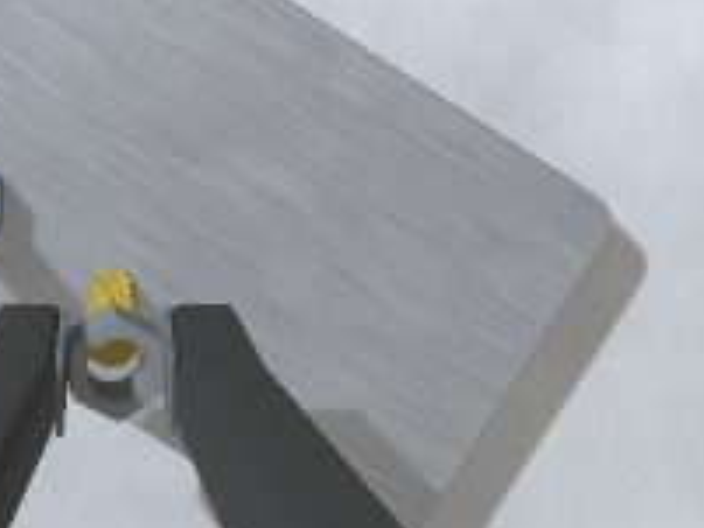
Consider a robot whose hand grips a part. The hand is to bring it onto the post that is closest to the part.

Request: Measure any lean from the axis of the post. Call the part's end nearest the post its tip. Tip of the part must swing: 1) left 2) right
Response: 2
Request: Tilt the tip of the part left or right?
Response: Right
